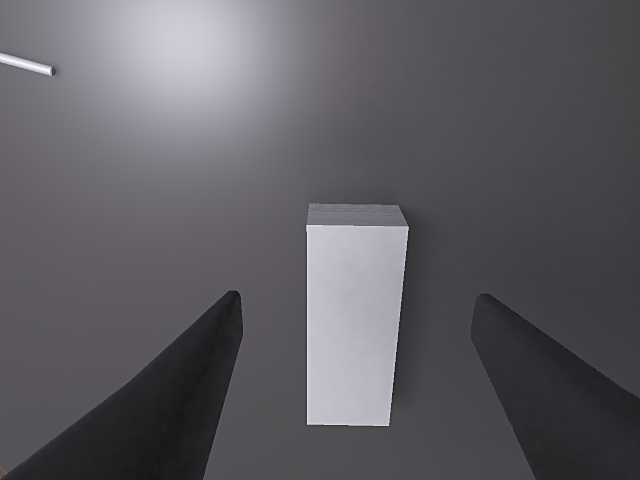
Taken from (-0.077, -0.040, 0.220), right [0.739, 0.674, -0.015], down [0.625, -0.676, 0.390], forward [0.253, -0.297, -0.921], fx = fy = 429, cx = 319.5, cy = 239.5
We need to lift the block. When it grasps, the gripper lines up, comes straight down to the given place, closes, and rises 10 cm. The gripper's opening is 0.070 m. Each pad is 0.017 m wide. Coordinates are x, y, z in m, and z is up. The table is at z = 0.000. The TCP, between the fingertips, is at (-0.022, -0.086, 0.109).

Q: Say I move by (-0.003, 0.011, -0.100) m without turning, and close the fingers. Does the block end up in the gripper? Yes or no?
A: No
